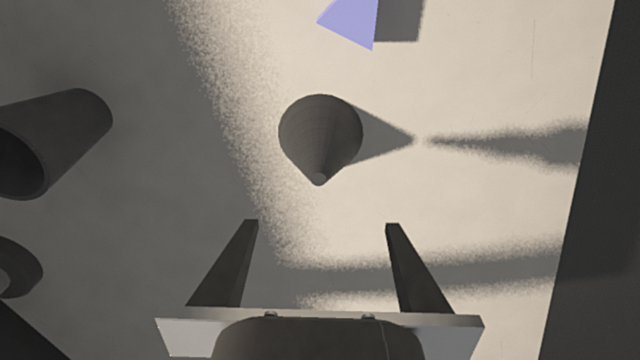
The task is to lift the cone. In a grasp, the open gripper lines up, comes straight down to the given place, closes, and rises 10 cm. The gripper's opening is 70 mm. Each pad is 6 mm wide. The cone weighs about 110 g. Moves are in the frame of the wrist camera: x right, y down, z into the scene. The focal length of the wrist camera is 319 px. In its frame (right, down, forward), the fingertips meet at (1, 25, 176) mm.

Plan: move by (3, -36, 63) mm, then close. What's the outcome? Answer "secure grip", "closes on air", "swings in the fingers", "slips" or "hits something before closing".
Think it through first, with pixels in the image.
Open fingertips: (278, 163) and (371, 165)
Their height above the table: 50 mm
Way in: clear.
The fingers overlap it by 23 mm from their tips.
Width at the pads: 30 mm
Once gripped, the pads press on it about 25° from head-on.
Weight: about 110 g
Center of mass: (320, 146), 1 mm horizontally from the middle of where it's gripped
The pads can hold that.
Answer: secure grip
